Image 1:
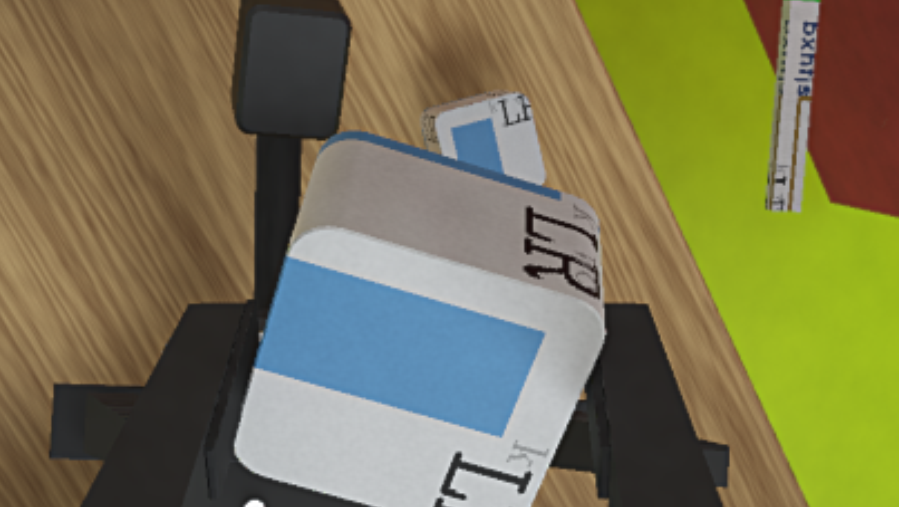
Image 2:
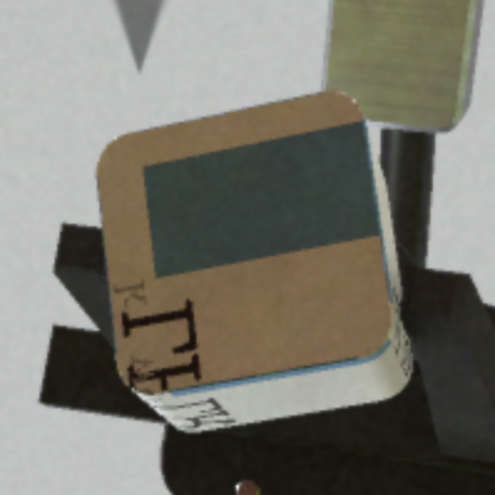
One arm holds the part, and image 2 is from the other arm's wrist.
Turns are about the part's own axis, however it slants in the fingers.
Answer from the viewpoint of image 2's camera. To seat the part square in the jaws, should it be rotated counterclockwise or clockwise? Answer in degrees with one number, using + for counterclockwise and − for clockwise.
-17.8
